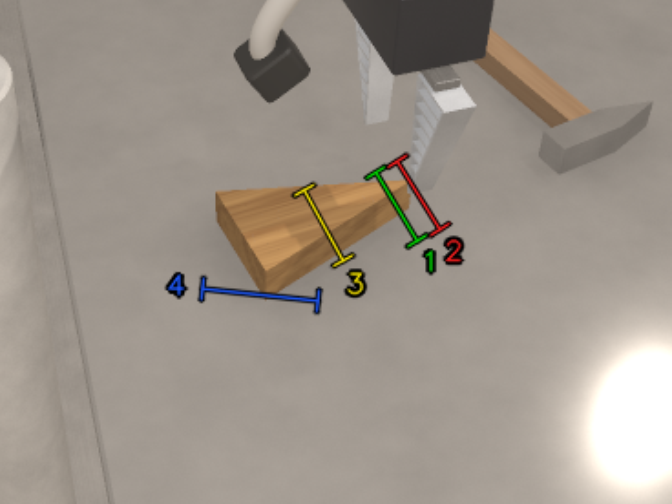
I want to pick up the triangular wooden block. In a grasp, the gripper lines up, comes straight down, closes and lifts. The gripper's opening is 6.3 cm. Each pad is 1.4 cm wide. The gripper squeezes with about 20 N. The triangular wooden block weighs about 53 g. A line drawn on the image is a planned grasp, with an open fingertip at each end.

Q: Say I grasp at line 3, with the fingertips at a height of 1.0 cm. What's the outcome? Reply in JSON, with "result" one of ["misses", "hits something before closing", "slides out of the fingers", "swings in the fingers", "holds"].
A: {"result": "holds"}
